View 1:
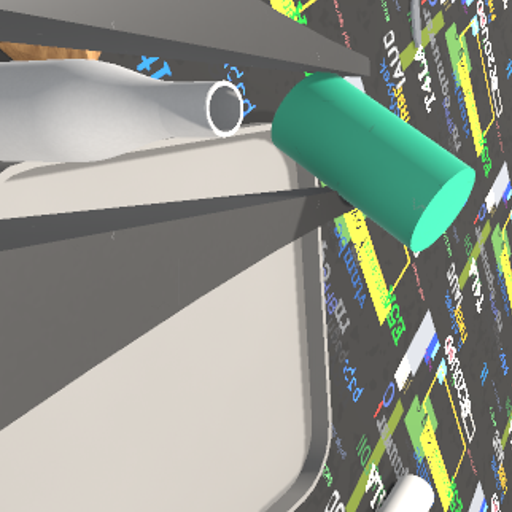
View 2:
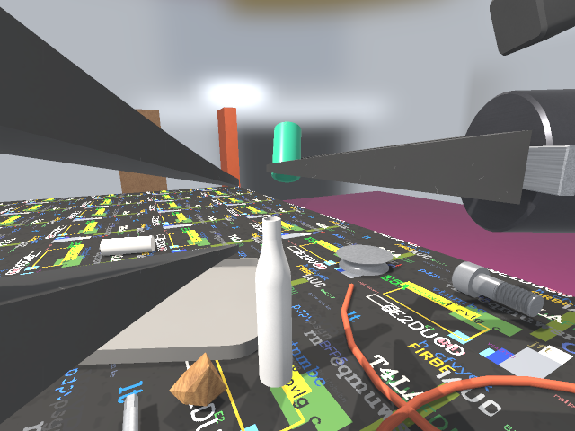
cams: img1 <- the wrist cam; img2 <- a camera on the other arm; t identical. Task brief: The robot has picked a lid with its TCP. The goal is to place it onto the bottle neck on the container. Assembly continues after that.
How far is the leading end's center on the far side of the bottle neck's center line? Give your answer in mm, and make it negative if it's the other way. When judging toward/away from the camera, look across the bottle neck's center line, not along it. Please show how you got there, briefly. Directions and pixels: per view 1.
View 1: leading end at (305, 109), bottle neck at (225, 108)
View 2: leading end at (286, 176), bottle neck at (271, 218)
Let g be the gap along the axis, d the offset away from view 1's camera, and s the offset downward in view 1
s ≈ 0.3 mm
In view 1 it looks 12.8 mm out along the axis: 0.77 g + 0.64 d = 12.8
In view 2 it looks 8.7 mm across the axis (right is positive): -1.0 d + 0.09 s = 8.7
Solving: g = 23.8 mm, d = -8.7 mm
Answer: -8.7

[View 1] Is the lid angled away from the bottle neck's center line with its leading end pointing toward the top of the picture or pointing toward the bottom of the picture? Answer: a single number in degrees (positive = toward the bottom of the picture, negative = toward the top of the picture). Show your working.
Leading end at (305, 109)
30 mm back along its center line: (442, 208)
If it were straight, that would be at (469, 107)
The difference has a component of 101.3 px toward the bottom of the picture
At about 6.35 px/mm, that's 101.3 / 6.35 = 16.0 mm
Its tail end leans asin(16.0 / 30) = 32° that way, so its leading end points toward the top of the picture
Answer: -32

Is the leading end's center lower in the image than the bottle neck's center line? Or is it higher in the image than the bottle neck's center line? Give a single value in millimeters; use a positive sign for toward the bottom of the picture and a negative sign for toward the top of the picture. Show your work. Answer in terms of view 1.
Leading end at (305, 109), bottle neck at (225, 108)
Gap along the axis ≈ 24.1 mm
Pushed straight on, it lands at (192, 110)
Its miss has a component of 1.5 px toward the bottom of the picture
Scale that way ≈ 5.36 px/mm
Offset = 1.5 / 5.36 = 0.3 mm
Answer: 0.3

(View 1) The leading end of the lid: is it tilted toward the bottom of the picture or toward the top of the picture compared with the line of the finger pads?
up

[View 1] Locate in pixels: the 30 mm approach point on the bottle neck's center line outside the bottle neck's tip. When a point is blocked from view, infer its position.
(362, 107)

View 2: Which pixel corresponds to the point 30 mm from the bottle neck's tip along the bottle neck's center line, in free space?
(270, 165)

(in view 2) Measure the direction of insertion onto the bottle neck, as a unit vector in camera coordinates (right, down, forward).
[0.02, 0.98, 0.22]

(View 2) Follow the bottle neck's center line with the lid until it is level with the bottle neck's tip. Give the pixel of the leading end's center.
(286, 218)
